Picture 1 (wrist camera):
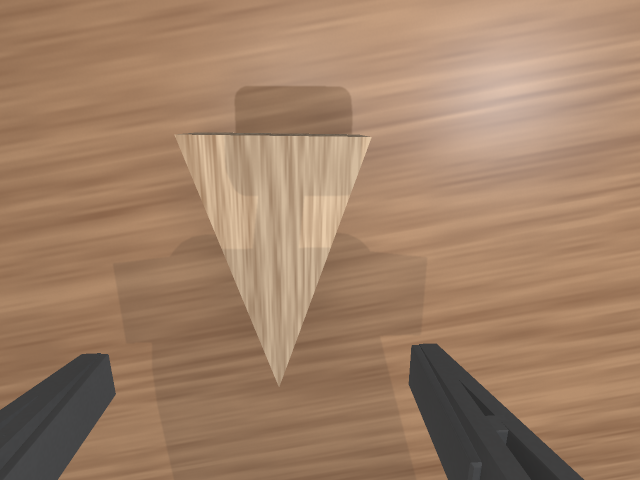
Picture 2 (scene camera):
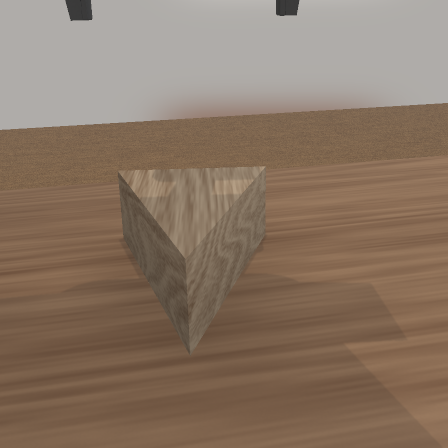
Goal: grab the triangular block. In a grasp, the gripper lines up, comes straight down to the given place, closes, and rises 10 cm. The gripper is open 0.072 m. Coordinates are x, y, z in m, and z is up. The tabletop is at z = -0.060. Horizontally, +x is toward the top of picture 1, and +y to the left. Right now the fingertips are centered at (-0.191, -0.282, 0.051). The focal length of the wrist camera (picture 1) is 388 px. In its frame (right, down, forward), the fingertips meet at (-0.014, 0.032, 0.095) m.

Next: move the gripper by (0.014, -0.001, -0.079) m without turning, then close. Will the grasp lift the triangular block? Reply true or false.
true

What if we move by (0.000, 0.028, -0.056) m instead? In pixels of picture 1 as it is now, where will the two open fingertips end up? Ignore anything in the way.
(107, 283) and (298, 279)

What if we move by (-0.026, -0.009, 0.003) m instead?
(158, 467) and (439, 456)
